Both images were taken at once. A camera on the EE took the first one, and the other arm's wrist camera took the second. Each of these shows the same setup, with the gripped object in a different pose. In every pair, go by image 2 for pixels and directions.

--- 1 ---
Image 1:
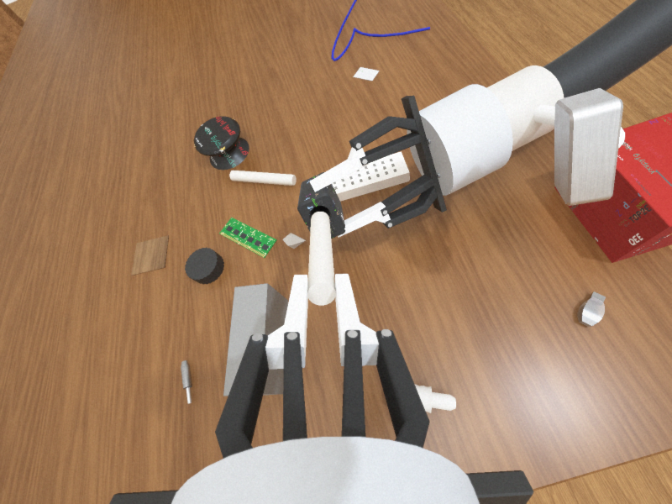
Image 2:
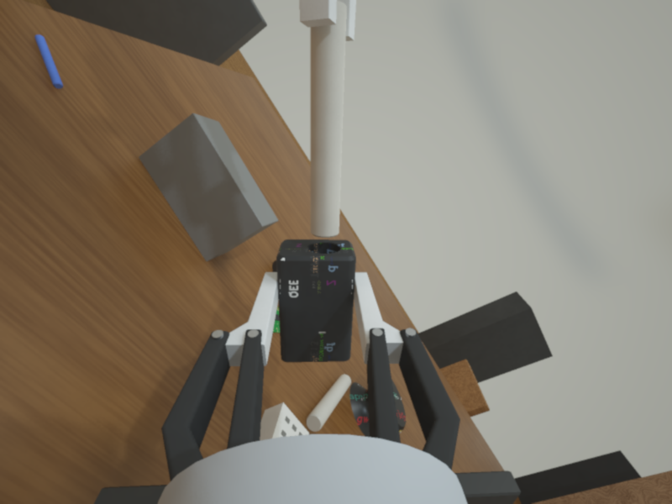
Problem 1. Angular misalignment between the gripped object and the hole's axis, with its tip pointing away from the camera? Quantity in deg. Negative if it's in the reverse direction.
0

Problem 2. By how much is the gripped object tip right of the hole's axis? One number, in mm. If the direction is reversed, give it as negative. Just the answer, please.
0.0
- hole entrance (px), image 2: [324, 247]
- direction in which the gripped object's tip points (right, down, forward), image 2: [-0.03, 0.93, 0.36]

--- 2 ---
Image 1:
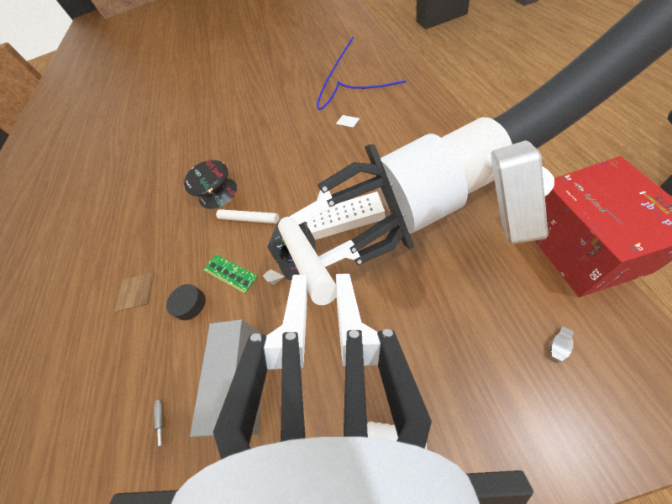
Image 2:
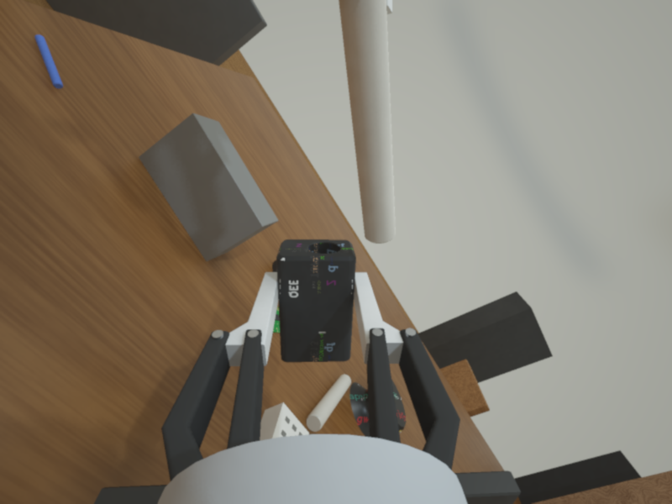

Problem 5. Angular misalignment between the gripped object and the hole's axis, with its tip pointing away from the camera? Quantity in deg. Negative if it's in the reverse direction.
+15

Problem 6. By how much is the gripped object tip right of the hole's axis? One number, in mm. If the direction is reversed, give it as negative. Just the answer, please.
+30.6
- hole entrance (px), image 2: [324, 247]
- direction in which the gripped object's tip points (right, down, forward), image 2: [0.15, 0.81, 0.57]

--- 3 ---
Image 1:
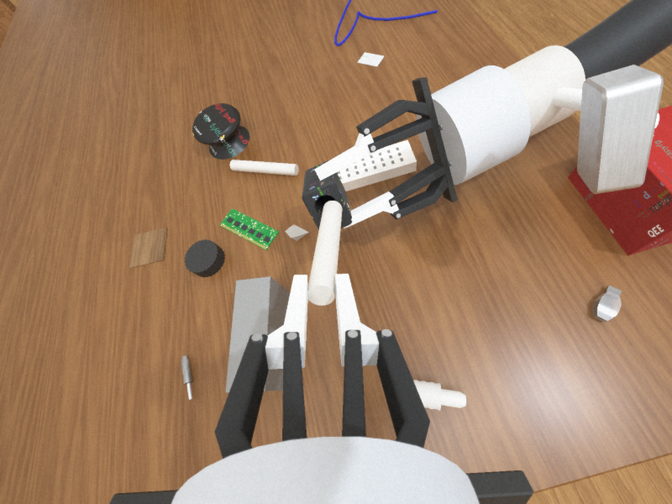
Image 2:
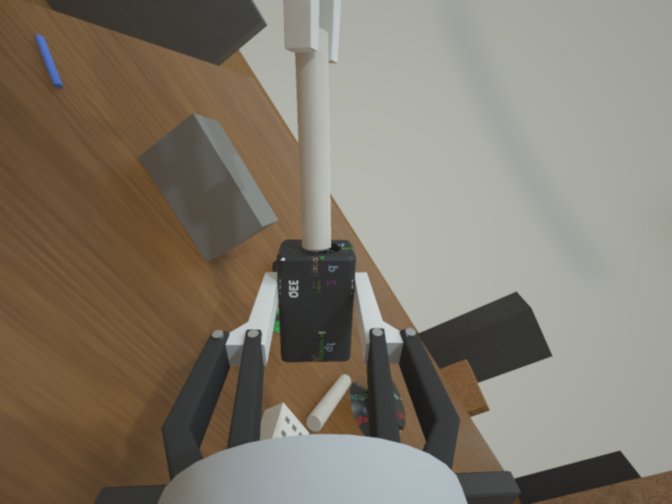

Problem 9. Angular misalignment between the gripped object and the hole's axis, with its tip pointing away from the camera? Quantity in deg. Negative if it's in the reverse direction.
-8

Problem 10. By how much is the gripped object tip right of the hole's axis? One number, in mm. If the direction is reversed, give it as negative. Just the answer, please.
-4.5
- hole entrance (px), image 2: [324, 247]
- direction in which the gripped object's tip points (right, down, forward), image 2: [0.01, 0.97, 0.23]

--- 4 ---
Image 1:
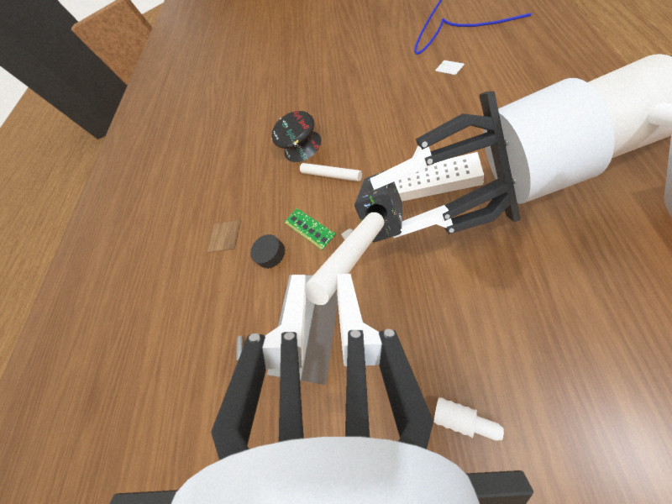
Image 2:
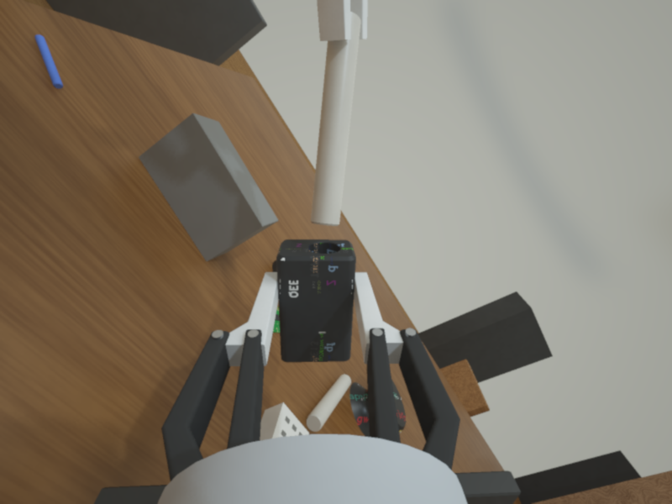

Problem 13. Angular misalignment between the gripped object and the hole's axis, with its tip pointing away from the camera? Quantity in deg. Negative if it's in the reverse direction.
-13

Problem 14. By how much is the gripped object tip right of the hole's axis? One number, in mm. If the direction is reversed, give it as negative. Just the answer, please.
0.0
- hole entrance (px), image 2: [324, 247]
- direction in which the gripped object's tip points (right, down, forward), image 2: [-0.10, 0.99, 0.13]
